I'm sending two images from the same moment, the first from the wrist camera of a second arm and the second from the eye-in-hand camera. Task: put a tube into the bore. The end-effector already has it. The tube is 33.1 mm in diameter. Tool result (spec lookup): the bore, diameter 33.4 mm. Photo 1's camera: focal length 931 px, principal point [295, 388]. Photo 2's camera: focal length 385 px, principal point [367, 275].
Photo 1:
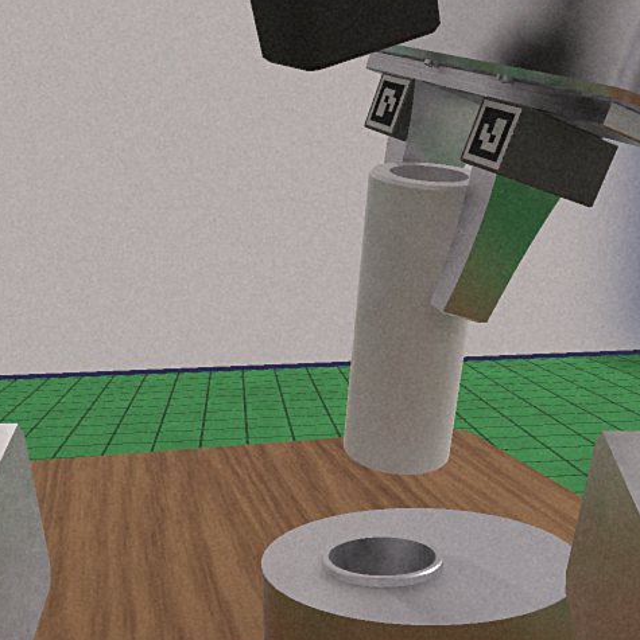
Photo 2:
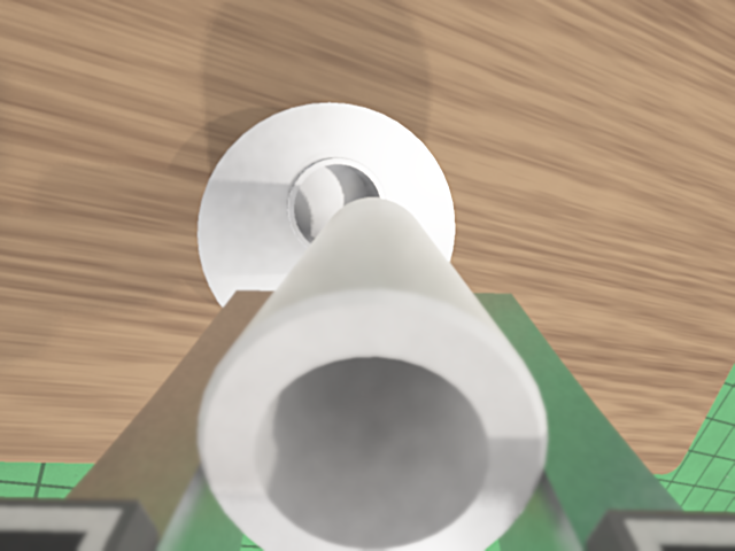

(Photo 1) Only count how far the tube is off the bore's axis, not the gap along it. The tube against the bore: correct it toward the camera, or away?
toward the camera
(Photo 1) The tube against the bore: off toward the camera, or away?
away
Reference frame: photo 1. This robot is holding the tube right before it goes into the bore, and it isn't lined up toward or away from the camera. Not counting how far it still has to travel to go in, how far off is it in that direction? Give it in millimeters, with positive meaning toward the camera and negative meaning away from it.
-8.6 mm
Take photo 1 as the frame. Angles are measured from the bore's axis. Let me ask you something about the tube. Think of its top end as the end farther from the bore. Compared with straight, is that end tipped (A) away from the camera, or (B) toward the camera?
B
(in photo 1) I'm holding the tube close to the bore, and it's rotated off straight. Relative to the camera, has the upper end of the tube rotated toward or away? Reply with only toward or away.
toward
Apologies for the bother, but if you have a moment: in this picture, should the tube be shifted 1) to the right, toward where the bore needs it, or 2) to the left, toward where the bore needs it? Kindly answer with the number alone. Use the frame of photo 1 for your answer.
2
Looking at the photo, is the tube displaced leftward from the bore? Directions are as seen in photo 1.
No
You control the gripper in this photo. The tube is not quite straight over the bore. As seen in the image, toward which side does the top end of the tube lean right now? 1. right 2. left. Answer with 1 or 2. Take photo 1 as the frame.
1
